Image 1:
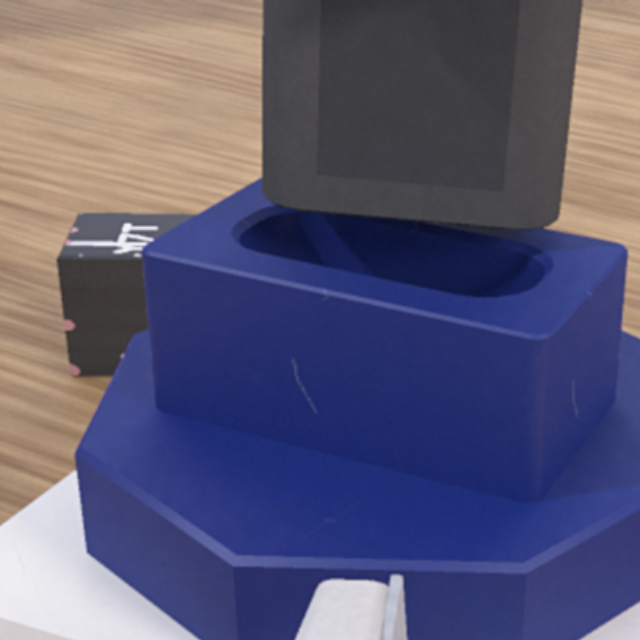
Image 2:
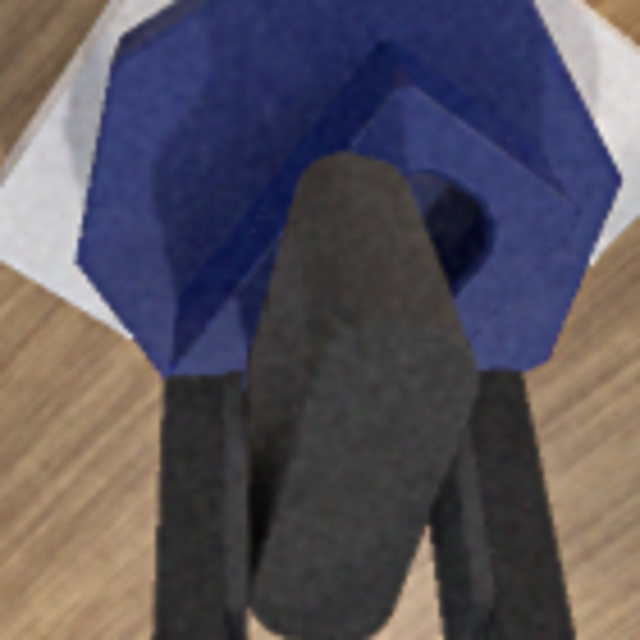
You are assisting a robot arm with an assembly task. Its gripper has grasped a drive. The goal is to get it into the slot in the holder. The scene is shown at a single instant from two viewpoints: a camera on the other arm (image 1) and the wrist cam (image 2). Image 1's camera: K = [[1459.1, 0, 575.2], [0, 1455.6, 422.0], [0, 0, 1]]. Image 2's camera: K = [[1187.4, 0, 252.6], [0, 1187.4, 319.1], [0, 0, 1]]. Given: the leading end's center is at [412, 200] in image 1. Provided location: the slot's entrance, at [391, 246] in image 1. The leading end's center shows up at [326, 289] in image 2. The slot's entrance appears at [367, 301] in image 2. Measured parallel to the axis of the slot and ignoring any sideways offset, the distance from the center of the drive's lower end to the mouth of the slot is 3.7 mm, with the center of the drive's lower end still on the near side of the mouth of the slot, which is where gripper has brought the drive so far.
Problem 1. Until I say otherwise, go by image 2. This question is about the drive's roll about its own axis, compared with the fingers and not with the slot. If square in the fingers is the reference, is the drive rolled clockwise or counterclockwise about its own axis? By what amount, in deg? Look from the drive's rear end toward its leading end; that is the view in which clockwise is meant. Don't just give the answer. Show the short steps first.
Across its leading end, its midline runs from [273, 277] to [377, 300]
Square in the fingers, that would run from [272, 290] to [380, 288]
So it's rolled about 15° clockwise
So: Clockwise, 15°
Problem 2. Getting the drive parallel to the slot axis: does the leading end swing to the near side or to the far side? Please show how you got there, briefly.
Leading end at [326, 289]
30 mm back along its center line: [343, 402]
If it were straight, that would be at [343, 413]
The difference has a component of 10.5 px to the near side
At about 7.7 px/mm, that's 10.5 / 7.7 = 1.4 mm
Its rear end leans asin(1.4 / 30) = 3° that way, so its leading end points to the far side
So: Near side
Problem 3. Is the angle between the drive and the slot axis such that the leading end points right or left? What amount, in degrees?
0°
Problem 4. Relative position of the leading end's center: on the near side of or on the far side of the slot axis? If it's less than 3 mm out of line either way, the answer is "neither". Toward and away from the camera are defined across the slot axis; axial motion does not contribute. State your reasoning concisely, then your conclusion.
Image 2: leading end at [326, 289], slot at [367, 301]
Image 1: leading end at [412, 200], slot at [391, 246]
Let g be the gap along the axis, d the offset away from image 2's camera, and s the offset to the right in image 2
s ≈ -5.1 mm
In image 2 it looks -2.7 mm out along the axis: 0.47 g + 0.88 d + 0.03 s = -2.7
In image 1 it looks 5.9 mm out along the axis: 0.92 g - 0.13 d - 0.36 s = 5.9
Solving: g = 3.7 mm, d = -4.9 mm
So: Near side
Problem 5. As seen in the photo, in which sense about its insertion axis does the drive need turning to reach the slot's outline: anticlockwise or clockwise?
clockwise
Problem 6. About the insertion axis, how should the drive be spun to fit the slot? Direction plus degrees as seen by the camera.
CW 22°
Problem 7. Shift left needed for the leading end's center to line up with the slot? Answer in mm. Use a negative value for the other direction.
-5.1
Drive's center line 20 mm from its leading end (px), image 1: [421, 45]
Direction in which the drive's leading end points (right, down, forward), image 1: [-0.11, 0.87, 0.48]
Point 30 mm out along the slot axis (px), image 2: [392, 423]
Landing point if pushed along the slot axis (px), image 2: [324, 276]
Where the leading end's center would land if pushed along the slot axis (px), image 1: [412, 227]
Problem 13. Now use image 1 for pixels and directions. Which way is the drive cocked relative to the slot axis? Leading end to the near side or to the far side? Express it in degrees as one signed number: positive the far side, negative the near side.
0
